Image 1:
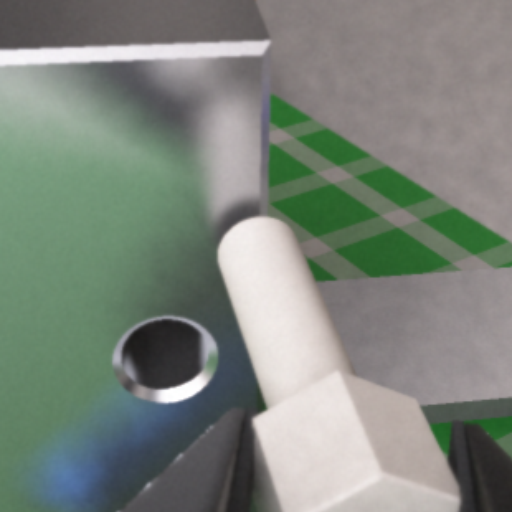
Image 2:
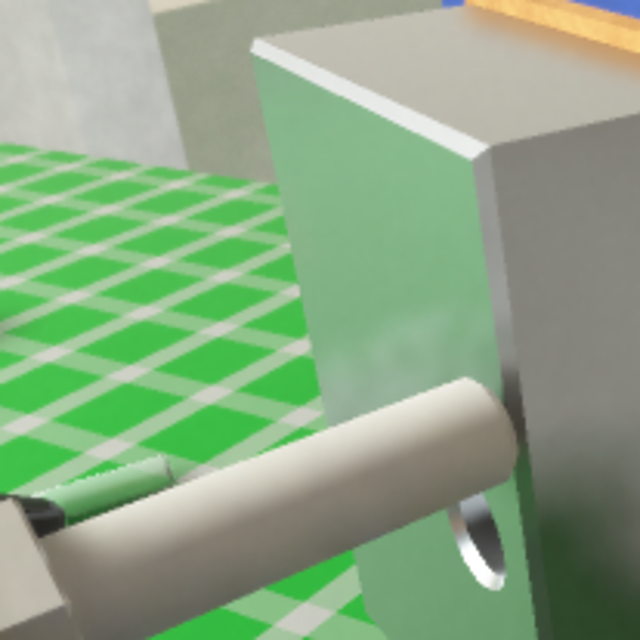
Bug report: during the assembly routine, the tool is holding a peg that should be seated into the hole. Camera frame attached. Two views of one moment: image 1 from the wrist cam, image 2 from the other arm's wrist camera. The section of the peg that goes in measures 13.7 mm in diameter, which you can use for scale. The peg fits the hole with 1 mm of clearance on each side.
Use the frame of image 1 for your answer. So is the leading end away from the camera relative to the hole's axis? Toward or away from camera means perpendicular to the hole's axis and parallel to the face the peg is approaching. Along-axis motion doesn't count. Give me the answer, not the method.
no
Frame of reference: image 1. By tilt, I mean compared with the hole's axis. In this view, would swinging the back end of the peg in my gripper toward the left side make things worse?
No
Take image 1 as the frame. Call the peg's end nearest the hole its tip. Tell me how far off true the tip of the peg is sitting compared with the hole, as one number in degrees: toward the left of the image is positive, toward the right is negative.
3°
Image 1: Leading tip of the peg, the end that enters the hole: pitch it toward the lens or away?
Away
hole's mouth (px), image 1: (165, 360)
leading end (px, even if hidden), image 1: (256, 247)
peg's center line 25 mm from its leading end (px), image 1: (289, 334)
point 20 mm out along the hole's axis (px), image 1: (175, 431)
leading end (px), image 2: (494, 426)
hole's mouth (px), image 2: (473, 527)
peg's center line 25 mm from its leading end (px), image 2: (298, 505)
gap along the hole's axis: 1.5 mm
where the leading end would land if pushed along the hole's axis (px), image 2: (505, 422)
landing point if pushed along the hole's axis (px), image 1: (254, 242)
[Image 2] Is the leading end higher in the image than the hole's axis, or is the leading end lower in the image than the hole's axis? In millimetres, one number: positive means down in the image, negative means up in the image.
-11.5
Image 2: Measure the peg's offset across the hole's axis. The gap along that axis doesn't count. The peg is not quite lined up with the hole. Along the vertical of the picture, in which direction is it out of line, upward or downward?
Upward
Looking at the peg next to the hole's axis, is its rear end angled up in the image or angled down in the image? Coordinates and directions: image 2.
down
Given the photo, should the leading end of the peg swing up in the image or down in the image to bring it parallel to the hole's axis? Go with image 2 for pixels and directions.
down
